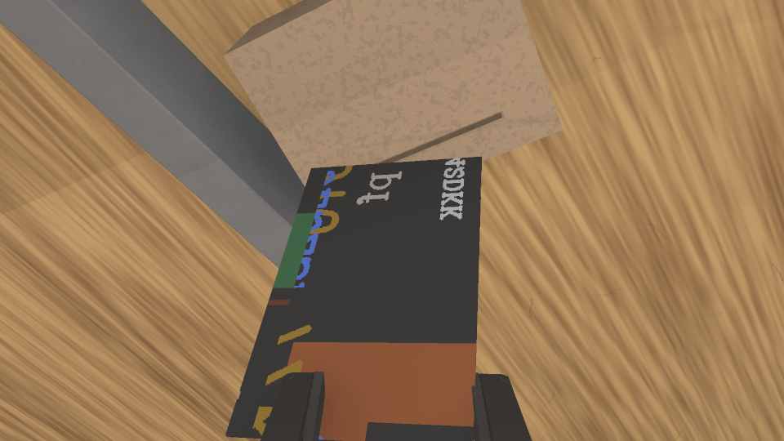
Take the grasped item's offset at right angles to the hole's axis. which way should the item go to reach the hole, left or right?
right
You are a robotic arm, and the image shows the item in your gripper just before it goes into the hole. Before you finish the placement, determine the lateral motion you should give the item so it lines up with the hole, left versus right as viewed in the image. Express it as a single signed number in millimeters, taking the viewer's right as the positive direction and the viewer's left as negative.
+8.8 mm
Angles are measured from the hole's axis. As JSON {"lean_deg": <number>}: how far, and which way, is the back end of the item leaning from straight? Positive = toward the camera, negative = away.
{"lean_deg": -16}
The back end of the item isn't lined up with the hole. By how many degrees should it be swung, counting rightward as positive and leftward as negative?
+6°
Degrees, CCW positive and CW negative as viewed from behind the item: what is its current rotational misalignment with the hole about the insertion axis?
-15°
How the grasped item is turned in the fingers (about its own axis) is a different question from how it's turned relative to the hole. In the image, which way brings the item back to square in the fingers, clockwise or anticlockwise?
clockwise
